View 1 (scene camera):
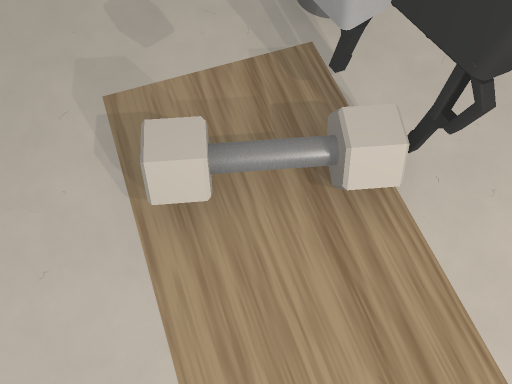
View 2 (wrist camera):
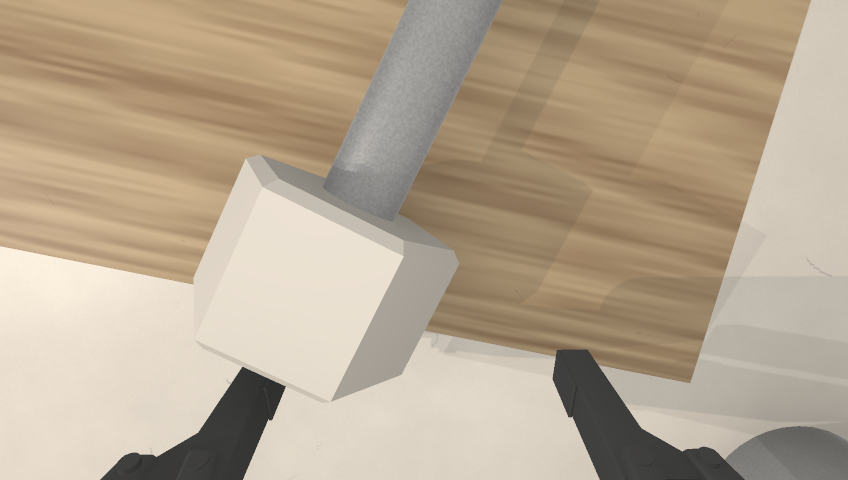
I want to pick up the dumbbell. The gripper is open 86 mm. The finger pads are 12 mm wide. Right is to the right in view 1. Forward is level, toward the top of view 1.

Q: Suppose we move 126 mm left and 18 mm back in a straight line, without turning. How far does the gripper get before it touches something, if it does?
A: About 6 mm
